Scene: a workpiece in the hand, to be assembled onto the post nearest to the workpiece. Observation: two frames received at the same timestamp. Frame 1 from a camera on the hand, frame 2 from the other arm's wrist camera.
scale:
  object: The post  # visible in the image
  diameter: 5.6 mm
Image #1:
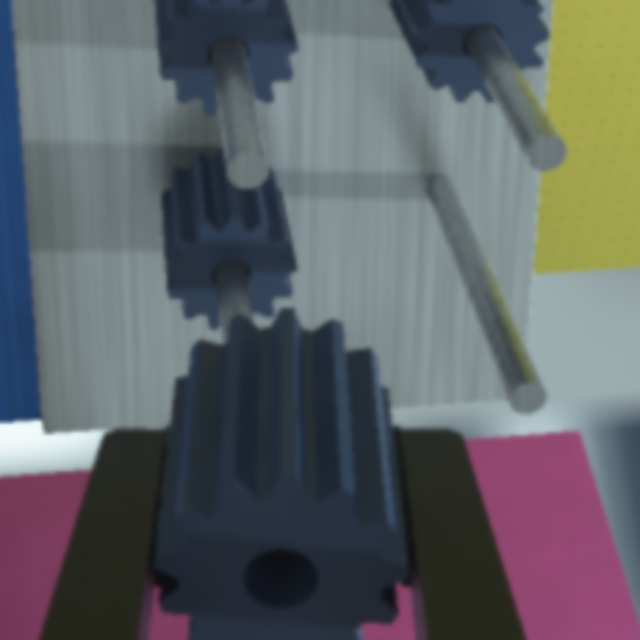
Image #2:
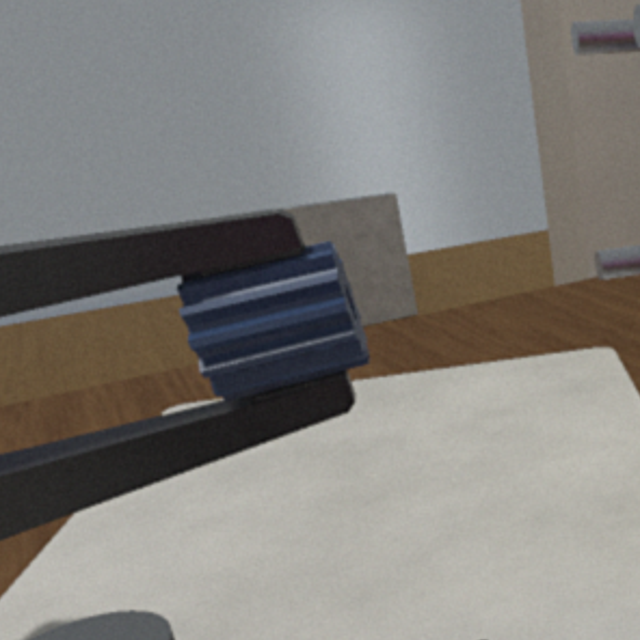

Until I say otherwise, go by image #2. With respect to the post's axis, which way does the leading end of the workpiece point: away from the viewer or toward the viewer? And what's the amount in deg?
Toward, 2 deg

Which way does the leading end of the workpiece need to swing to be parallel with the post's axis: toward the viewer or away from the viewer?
Away

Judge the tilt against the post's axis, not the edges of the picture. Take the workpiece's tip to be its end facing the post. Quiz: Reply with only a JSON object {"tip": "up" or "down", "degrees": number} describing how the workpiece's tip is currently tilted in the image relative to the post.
{"tip": "up", "degrees": 6}

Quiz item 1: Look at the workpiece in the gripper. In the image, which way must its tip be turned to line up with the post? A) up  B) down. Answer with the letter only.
B

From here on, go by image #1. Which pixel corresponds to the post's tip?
[248, 170]

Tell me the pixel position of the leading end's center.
[281, 398]

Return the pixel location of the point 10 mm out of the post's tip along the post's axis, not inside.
[255, 211]

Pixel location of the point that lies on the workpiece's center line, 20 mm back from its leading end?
[280, 547]

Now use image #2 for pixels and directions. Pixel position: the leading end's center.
[351, 302]

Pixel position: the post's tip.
[598, 265]

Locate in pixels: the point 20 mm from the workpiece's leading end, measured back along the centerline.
[228, 332]

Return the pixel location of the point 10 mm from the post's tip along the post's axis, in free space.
[546, 272]

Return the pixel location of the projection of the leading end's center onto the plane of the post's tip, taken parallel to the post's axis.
[599, 268]

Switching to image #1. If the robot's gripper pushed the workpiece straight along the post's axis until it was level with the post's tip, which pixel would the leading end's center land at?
[244, 175]
